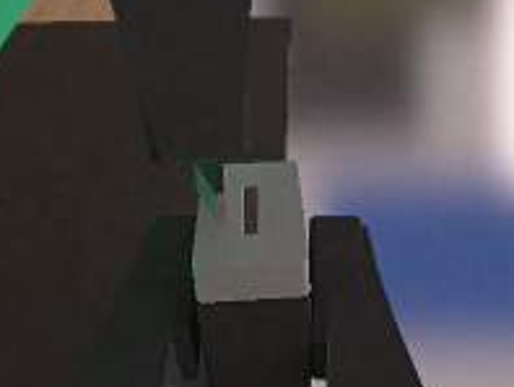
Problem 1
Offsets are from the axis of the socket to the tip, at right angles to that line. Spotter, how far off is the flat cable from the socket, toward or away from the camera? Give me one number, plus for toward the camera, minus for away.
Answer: +1.5 mm

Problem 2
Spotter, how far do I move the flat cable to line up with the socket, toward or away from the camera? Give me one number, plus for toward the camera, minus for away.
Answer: -1.5 mm

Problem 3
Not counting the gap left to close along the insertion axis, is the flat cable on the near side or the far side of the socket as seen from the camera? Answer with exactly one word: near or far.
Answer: near

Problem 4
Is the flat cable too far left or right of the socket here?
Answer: left

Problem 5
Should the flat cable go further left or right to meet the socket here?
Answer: right

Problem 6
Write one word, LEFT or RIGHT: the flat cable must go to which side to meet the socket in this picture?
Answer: RIGHT

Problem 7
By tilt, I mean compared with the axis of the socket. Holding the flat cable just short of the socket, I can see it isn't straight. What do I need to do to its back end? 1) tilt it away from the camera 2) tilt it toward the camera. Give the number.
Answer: 2

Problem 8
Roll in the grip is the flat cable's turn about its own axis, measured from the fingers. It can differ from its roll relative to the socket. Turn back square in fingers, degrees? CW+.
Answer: +12°

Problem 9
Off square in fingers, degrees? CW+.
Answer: -12°

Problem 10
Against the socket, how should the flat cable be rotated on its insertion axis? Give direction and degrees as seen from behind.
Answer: Clockwise 19°
